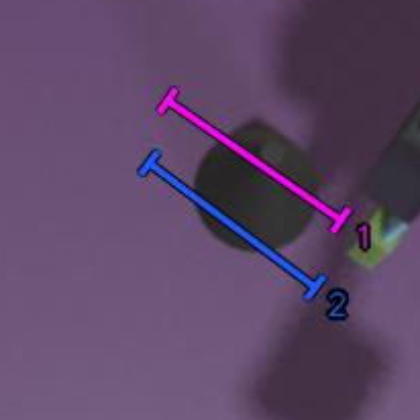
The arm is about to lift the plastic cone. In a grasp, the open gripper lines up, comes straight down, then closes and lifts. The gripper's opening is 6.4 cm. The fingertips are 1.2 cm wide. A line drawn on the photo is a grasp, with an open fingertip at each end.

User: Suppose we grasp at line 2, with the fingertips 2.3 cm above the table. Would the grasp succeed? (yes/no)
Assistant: no
